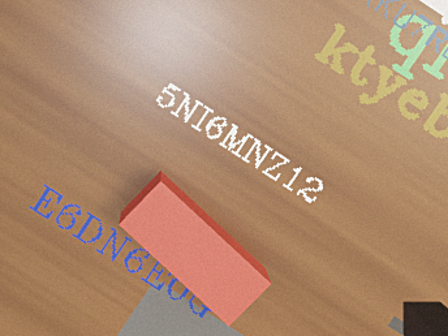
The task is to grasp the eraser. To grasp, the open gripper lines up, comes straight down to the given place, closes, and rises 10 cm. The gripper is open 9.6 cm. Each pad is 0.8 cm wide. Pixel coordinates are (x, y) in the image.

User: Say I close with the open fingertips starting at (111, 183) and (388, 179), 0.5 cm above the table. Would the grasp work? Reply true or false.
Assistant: false
